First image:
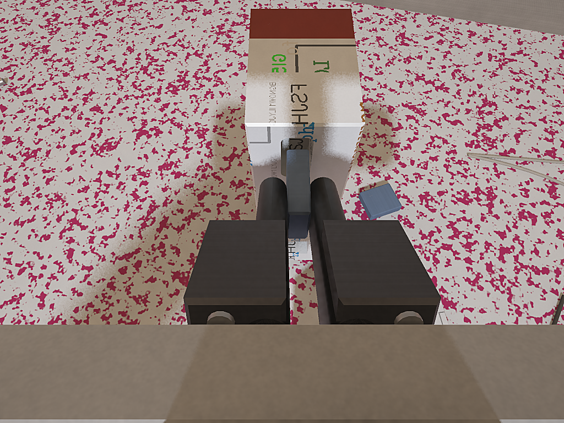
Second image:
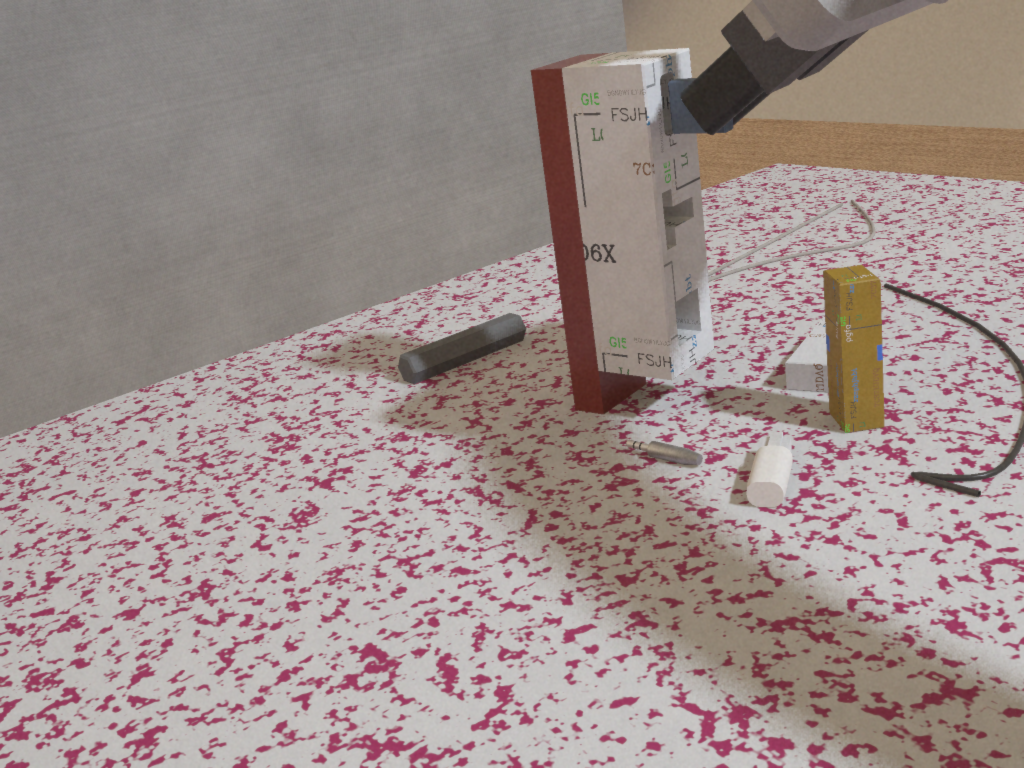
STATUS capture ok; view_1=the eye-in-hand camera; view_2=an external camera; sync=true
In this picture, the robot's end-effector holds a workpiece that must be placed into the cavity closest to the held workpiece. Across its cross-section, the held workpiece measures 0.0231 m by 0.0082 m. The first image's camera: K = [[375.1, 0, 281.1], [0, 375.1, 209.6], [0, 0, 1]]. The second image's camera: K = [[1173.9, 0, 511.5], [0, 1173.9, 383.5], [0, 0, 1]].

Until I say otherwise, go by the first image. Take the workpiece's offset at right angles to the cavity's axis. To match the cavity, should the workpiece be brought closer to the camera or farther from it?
Closer
